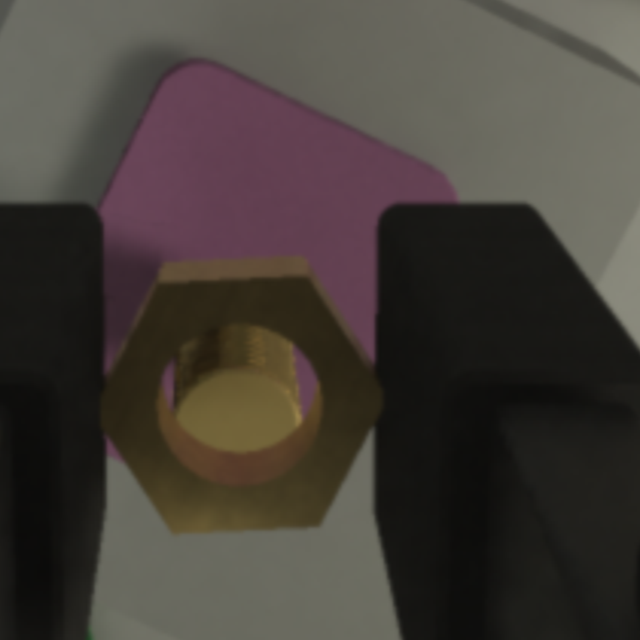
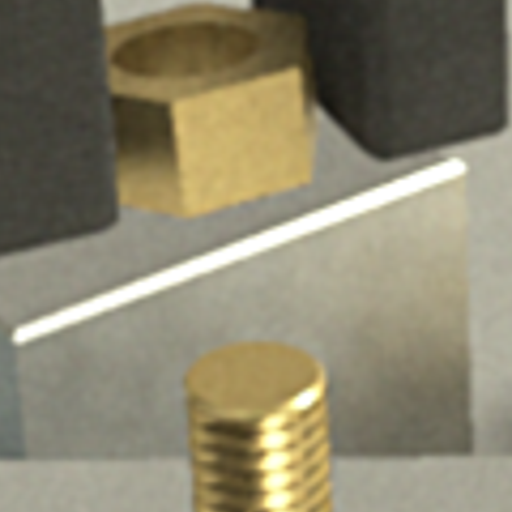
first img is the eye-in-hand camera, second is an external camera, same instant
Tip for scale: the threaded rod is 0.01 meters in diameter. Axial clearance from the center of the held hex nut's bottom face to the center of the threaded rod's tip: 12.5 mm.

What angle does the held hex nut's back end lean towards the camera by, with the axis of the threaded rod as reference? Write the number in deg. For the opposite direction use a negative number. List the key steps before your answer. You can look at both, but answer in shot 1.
Leading end at (239, 376)
10 mm back along its center line: (239, 411)
If it were straight, that would be at (241, 424)
The difference has a component of 13.5 px towards the camera
At about 15.53 px/mm, that's 13.5 / 15.53 = 0.9 mm
Its back end leans asin(0.9 / 10) = 5° that way, so its leading end points away from the camera
So: 5

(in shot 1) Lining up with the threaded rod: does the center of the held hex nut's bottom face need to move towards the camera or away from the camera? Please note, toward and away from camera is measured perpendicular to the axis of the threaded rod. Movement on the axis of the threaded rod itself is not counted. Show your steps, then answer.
Shot 1: leading end at (239, 376), threaded rod at (236, 431)
Shot 2: leading end at (198, 164), threaded rod at (254, 375)
Let g be the gap along the axis, d the offset away from shot 1's camera, and s the offset to the right in shot 1
s ≈ 0.4 mm
In shot 1 it looks -3.6 mm out along the axis: 0.32 g + 0.95 d = -3.6
In shot 2 it looks 14.6 mm out along the axis: 0.85 g - 0.48 d + 0.21 s = 14.6
Solving: g = 12.6 mm, d = -8.0 mm
So: Away

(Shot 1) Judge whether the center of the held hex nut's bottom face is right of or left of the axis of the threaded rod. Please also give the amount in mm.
Right, 0.4 mm
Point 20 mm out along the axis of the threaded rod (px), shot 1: (240, 533)
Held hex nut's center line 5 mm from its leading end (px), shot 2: (191, 97)
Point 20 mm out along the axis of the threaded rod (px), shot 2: (237, 114)
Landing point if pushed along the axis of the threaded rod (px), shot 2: (209, 321)
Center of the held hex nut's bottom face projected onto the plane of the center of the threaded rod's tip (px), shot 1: (237, 325)

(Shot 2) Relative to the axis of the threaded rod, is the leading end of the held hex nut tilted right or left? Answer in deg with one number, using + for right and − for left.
3
